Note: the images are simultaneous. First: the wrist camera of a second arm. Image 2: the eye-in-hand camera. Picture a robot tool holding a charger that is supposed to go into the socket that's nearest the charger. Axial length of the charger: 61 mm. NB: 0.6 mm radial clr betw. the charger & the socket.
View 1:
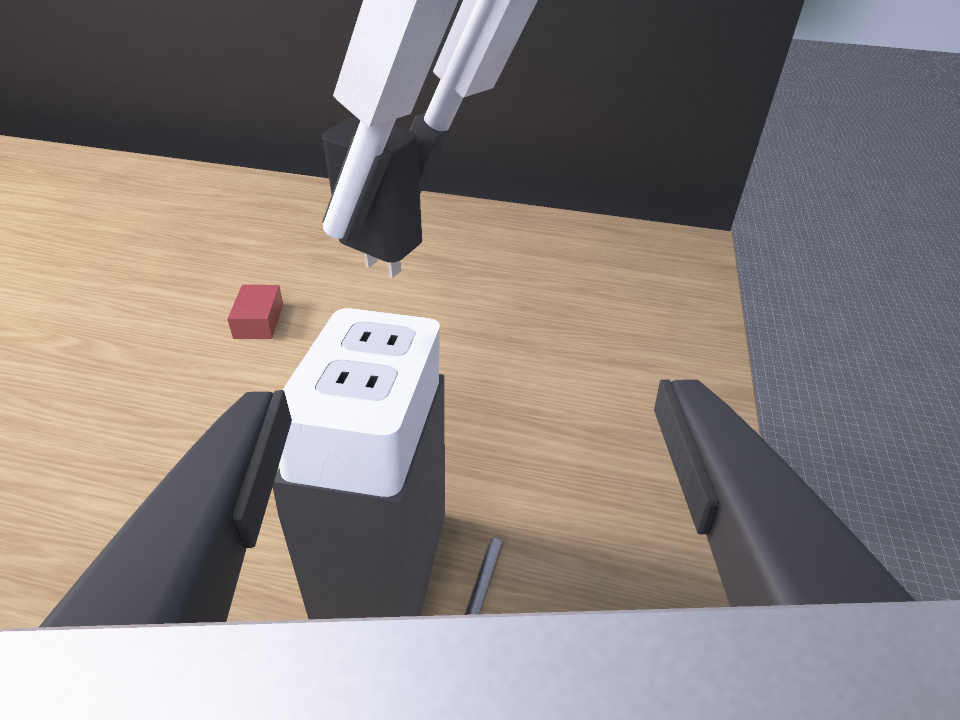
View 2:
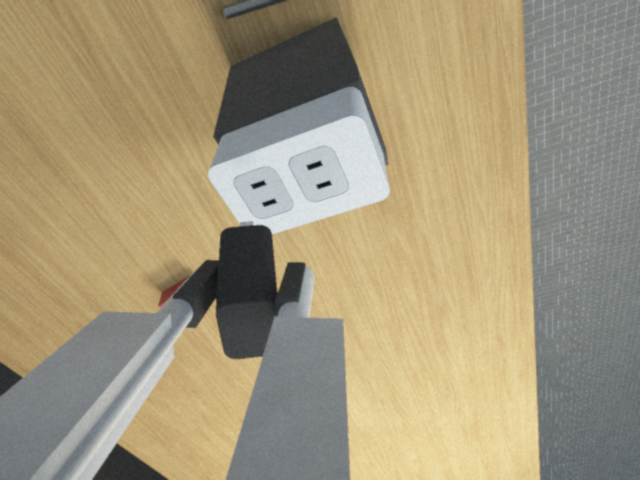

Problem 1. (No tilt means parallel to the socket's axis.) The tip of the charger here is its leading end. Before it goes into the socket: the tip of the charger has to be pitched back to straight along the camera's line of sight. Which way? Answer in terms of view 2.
Toward the lens
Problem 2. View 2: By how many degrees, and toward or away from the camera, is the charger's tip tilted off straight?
6 degrees, away from the camera.
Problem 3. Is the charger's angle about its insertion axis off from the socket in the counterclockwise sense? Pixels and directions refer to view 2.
No.
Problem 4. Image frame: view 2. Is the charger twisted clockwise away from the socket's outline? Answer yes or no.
Yes
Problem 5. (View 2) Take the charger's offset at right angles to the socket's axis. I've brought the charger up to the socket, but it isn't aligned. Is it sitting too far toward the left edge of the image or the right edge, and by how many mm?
The left edge, 3.9 mm
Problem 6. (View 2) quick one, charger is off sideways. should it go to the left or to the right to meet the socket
to the right
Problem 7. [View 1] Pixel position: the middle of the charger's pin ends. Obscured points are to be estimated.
(383, 269)
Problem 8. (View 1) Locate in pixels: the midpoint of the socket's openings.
(378, 338)
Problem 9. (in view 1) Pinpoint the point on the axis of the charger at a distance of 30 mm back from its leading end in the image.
(377, 208)
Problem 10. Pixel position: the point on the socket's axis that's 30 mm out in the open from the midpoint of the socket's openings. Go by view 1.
(375, 279)
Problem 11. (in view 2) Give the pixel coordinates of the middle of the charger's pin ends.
(248, 233)
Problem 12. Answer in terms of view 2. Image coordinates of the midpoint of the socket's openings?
(264, 193)
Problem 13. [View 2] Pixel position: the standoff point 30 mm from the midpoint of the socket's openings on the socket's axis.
(257, 230)
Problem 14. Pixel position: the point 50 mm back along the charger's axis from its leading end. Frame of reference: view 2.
(249, 310)
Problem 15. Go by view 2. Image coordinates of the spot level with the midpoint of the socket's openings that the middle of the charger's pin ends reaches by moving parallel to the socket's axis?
(257, 191)
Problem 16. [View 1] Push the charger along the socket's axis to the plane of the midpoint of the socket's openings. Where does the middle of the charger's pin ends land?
(386, 335)
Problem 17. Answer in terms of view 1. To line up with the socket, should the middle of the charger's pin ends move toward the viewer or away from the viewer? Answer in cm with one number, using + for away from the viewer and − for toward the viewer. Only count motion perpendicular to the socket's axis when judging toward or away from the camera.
-0.17
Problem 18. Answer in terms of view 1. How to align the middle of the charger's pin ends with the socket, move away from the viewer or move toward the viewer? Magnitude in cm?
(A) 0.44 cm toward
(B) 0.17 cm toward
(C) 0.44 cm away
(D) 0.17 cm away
B
